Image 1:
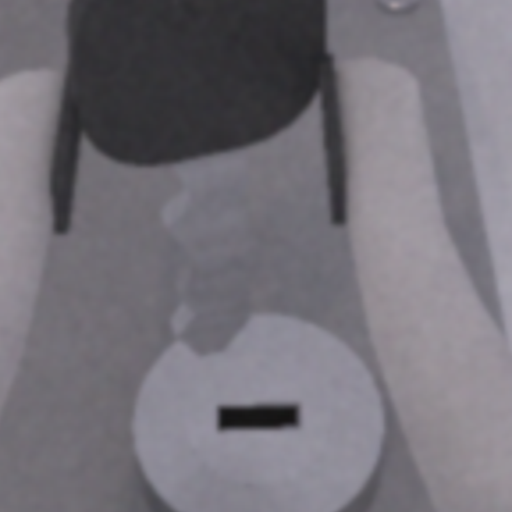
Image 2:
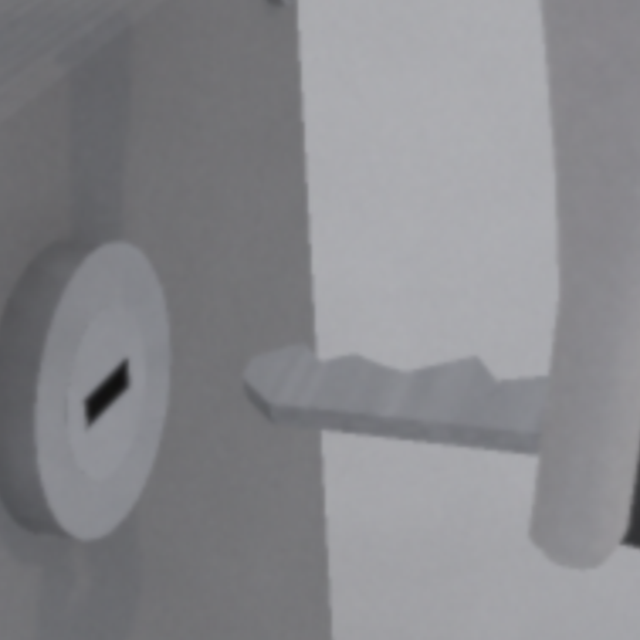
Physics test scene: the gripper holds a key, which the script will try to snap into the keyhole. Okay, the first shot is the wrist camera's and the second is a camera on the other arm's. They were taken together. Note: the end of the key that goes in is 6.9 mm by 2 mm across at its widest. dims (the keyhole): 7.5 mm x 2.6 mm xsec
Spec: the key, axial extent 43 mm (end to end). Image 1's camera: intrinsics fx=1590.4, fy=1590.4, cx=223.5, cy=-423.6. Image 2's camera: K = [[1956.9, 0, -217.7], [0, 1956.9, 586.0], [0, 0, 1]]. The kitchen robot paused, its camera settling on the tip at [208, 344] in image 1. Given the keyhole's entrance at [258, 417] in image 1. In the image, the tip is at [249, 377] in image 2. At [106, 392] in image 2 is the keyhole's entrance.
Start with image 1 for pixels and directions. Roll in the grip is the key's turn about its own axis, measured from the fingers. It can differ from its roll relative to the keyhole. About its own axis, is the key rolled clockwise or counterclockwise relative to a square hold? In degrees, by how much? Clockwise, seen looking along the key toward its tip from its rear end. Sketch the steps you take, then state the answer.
Across its tip, its midline runs from [197, 347] to [220, 341]
Square in the fingers, that would run from [196, 344] to [220, 344]
So it's rolled about 15° counterclockwise
Answer: 15° counterclockwise
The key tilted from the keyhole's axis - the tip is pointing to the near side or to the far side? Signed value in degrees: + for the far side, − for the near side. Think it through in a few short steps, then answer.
If it were straight, the key would be seen about 40° from end-on
It's seen about 40° from end-on
Its rear end leans 40 - 40 = 0°
Answer: 0
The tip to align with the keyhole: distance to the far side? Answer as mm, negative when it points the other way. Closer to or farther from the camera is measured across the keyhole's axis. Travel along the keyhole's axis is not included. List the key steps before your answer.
Image 1: tip at [208, 344], keyhole at [258, 417]
Image 2: tip at [249, 377], keyhole at [106, 392]
Let g be the gap along the axis, d the offset away from image 1's camera, and s the offset to the right in image 1
s ≈ -4.0 mm
In image 1 it looks 5.7 mm out along the axis: 0.62 g + 0.79 d + 0.02 s = 5.7
In image 2 it looks 10.1 mm out along the axis: 0.9 g + 0.22 d - 0.37 s = 10.1
Solving: g = 9.6 mm, d = -0.2 mm
Answer: +0.2
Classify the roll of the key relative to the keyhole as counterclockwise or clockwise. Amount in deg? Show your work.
Across its tip, its midline runs from [197, 347] to [220, 341]
Matched to the keyhole, that would run from [196, 344] to [220, 344]
So it's rolled about 15° counterclockwise
Answer: 15° counterclockwise
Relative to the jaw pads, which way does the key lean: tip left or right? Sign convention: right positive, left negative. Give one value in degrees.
-1
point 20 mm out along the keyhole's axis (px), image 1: [251, 250]
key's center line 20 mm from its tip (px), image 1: [202, 167]
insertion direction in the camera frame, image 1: [0.04, 0.91, 0.41]
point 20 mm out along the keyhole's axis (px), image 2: [371, 420]
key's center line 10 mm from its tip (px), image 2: [384, 391]
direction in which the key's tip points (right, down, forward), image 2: [-0.80, -0.16, 0.57]
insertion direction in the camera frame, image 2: [-0.82, -0.15, 0.56]
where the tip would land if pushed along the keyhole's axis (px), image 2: [129, 365]
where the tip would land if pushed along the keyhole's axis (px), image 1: [213, 421]
